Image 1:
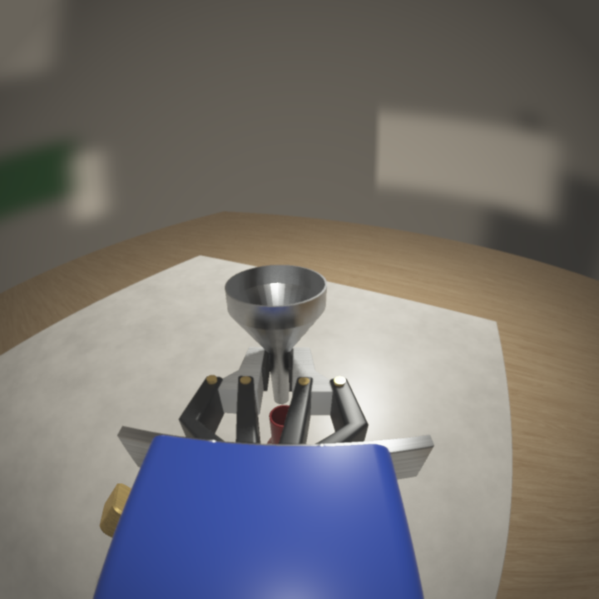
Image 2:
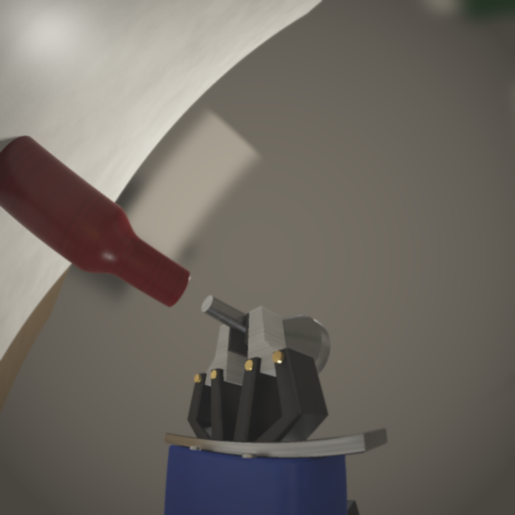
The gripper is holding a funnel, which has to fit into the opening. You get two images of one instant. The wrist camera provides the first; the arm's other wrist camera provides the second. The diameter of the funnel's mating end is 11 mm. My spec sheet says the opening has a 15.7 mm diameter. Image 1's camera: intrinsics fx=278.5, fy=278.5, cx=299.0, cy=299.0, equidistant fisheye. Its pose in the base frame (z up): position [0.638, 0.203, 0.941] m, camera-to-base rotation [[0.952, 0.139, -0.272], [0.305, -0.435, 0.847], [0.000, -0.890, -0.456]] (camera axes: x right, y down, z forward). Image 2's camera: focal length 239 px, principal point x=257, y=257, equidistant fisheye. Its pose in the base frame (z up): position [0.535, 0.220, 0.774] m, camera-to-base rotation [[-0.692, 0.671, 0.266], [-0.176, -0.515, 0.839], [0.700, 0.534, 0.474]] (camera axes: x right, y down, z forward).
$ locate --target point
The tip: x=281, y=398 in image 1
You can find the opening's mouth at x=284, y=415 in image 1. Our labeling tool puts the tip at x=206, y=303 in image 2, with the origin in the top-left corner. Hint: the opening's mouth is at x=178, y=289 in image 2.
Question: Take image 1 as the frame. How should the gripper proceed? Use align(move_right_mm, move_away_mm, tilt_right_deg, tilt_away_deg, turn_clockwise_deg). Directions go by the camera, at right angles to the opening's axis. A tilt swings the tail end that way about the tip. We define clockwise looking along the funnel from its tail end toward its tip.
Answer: align(0.9, -0.4, 0, 0, 0)
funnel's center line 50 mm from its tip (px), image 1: x=277, y=326
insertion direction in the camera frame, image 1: [0.00, 0.89, 0.46]
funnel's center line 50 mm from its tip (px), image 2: x=277, y=340
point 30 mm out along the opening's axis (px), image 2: x=229, y=317
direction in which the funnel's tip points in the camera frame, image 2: [-0.70, -0.53, -0.48]
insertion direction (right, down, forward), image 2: [-0.70, -0.53, -0.47]
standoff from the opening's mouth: 15 mm
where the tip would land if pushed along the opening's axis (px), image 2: x=179, y=287
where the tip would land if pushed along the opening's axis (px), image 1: x=282, y=415
